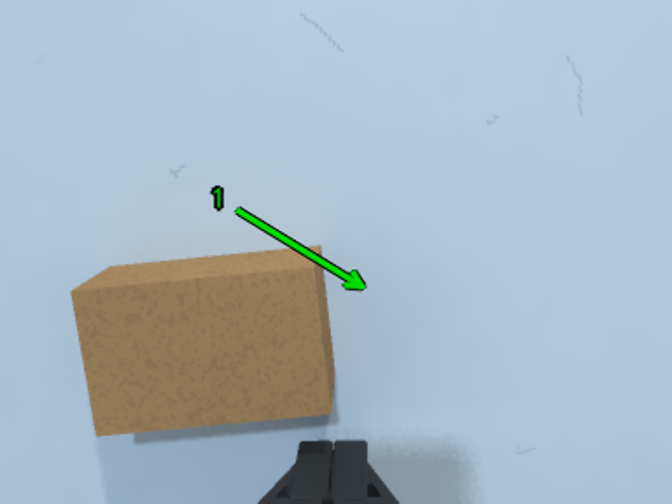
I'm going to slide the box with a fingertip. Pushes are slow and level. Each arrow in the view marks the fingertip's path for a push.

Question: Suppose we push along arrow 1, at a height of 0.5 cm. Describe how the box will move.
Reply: It slides, and turns clockwise by about 20° (seen from above).
